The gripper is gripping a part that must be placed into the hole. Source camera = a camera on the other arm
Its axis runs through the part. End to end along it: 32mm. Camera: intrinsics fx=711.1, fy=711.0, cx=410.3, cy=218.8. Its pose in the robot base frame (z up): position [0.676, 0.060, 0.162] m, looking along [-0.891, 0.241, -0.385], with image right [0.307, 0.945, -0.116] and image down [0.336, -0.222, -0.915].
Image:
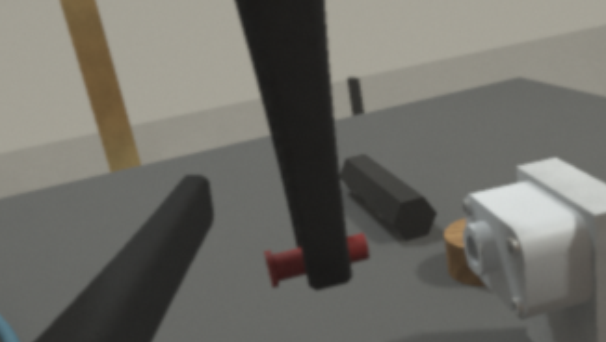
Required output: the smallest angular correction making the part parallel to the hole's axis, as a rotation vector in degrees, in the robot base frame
[0, 0, 0]
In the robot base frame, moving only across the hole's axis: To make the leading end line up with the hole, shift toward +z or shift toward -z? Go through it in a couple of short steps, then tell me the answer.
Move toward the bottom of the picture ≈ 9.8 mm, along [0.44, 0.00, -0.90]
Move away from the viewer ≈ 5.7 mm, along [-0.90, 0.00, -0.44]
z: 9.8 × -0.9 + 5.7 × -0.44 = -11.3 mm
Answer: -z
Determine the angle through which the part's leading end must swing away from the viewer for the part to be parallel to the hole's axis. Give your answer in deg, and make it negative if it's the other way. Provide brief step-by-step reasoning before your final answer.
If it were straight, the part would be seen about 80° from end-on
It's seen about 80° from end-on
Its tail end leans 80 - 80 = 0°
Answer: 0
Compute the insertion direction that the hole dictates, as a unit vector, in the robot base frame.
[0.00, 1.00, 0.00]
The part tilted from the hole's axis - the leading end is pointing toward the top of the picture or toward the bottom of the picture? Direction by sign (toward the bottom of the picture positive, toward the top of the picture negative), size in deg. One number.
0
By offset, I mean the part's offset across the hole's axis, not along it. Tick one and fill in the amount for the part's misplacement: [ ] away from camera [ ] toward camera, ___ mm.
Toward camera, 5.7 mm
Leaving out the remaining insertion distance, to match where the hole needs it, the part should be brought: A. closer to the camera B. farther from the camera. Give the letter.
B
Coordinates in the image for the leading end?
[365, 246]
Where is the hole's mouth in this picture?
[472, 250]
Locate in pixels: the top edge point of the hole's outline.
[468, 235]
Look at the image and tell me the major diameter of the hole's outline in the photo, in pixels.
31
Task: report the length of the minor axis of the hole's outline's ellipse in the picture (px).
10
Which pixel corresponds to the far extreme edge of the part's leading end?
[363, 247]
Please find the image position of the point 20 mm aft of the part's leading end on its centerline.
[304, 260]
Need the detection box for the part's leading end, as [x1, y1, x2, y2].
[361, 233, 369, 259]
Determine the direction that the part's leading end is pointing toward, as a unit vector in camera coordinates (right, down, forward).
[0.94, -0.22, 0.25]
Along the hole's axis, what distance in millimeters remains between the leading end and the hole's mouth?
36.8 mm
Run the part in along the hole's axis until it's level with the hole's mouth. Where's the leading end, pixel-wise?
[470, 220]
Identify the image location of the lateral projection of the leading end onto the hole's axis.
[369, 276]
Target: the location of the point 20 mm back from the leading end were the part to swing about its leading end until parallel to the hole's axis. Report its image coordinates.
[304, 260]
